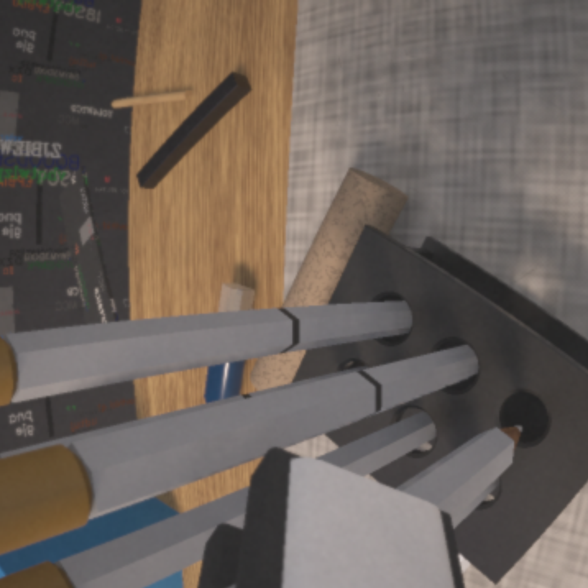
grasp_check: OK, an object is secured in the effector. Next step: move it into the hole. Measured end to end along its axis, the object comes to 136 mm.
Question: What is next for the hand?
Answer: It's lined up and straight, so guide it straight in.
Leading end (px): (520, 427)
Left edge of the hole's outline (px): (497, 414)
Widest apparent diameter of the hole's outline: 52 px
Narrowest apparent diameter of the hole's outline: 49 px
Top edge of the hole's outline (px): (524, 392)
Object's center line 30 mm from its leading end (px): (467, 471)
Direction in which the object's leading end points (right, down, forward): [0.60, -0.16, 0.78]
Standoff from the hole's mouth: 4.3 mm
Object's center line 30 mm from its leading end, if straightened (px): (467, 471)
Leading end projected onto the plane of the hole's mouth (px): (525, 423)
